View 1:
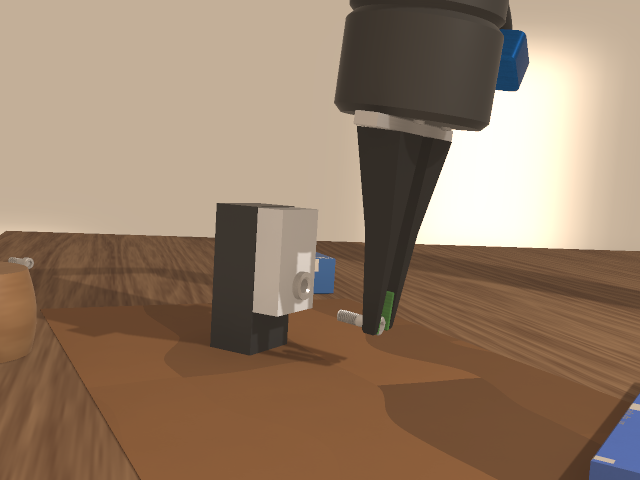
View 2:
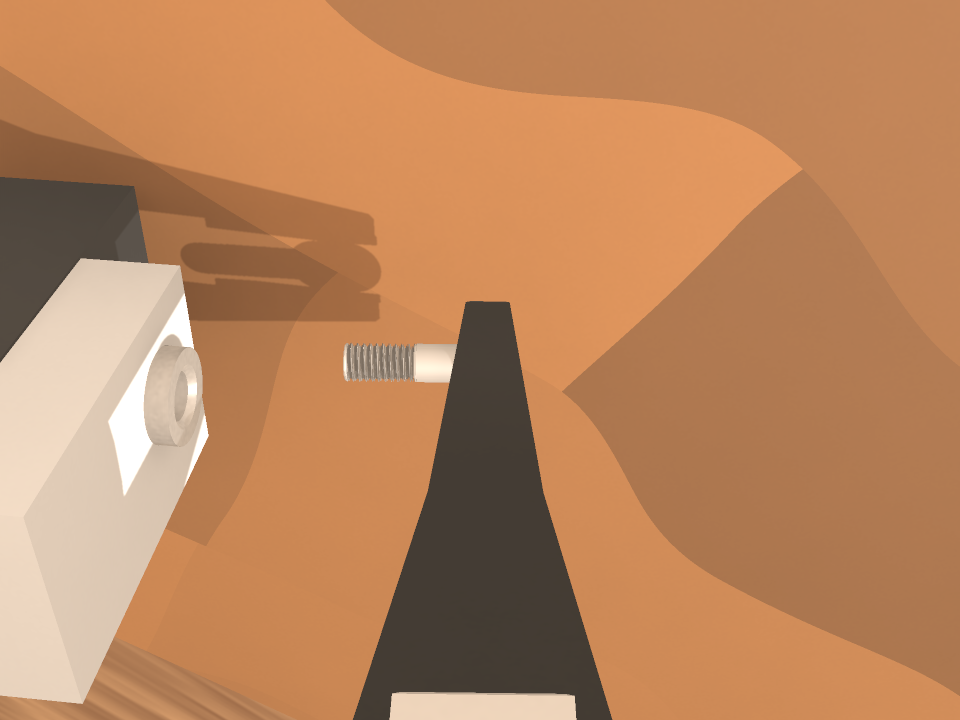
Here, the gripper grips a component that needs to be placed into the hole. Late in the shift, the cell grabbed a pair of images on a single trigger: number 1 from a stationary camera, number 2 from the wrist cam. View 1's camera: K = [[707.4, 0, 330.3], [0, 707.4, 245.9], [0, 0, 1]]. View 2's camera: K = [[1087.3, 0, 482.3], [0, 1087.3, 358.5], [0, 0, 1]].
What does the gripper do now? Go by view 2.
Tilt the component's back end 4 deg down in the image and 4 deg towards the camera, pivoting on its tip. Shift the component 0.70 cm down in the image and 0.93 cm towards the camera. Then push it straight in.
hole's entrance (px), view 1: (305, 286)
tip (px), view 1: (339, 314)
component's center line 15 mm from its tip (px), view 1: (366, 322)
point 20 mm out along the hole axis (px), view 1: (339, 291)
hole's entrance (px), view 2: (185, 396)
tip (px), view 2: (345, 362)
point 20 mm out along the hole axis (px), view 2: (323, 408)
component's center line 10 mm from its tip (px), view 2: (411, 362)
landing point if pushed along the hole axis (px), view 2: (210, 351)
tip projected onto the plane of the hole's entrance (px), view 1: (304, 308)
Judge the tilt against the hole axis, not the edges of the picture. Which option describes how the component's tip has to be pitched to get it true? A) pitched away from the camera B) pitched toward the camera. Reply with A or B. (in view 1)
A
